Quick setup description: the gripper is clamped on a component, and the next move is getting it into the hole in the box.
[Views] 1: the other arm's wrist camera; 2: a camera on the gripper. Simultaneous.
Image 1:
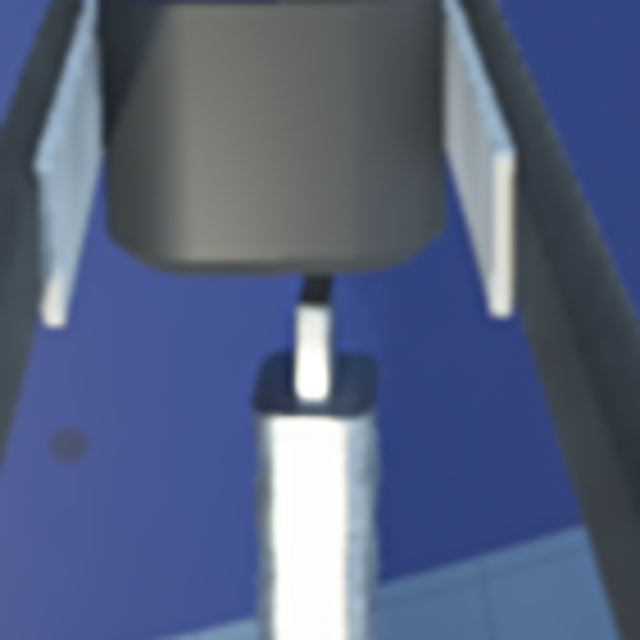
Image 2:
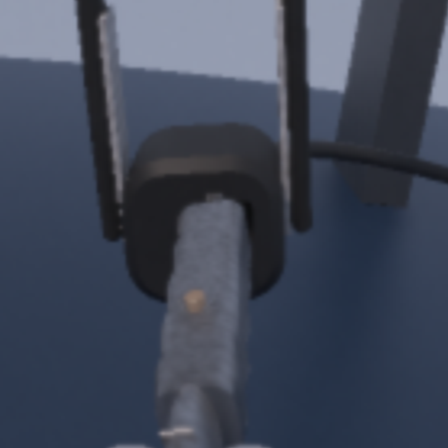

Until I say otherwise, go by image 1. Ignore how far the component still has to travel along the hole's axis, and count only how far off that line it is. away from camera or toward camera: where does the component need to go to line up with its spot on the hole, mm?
away from camera, 3.0 mm
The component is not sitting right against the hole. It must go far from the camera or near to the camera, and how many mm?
Far from the camera, by 3.0 mm.
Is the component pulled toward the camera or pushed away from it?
pulled
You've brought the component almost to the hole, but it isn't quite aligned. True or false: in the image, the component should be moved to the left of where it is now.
False
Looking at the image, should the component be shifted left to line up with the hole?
No
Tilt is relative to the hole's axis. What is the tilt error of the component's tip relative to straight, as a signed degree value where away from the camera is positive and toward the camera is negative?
-6°
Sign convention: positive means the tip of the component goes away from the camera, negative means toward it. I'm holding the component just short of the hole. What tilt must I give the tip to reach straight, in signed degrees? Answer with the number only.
6
